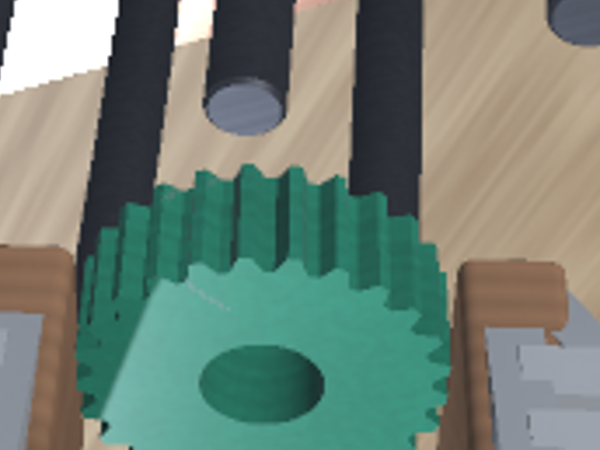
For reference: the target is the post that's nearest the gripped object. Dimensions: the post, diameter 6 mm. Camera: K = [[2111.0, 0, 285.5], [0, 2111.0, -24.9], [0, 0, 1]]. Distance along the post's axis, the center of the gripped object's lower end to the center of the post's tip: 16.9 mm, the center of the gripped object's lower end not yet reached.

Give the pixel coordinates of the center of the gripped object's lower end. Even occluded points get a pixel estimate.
(264, 291)
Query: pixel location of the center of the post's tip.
(244, 110)
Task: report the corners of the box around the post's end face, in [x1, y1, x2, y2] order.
[202, 81, 286, 139]
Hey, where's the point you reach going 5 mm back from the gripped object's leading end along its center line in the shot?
(263, 352)
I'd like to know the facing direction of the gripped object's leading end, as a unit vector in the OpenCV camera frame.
[0.02, -0.65, 0.76]
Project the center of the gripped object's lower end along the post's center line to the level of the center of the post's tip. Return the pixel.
(280, 103)
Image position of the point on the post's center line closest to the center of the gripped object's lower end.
(225, 298)
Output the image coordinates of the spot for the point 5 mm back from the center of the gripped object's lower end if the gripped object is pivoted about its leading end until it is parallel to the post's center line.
(259, 354)
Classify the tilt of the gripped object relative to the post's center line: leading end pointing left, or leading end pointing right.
left
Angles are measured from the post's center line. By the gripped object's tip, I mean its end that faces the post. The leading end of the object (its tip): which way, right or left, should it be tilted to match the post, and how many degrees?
Right, 2°
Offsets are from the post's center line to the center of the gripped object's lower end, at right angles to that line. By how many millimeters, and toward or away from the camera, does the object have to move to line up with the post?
1.1 mm away from the camera.
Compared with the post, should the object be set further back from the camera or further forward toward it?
Further back
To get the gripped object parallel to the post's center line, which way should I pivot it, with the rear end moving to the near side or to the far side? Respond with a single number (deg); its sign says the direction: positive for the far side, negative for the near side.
2
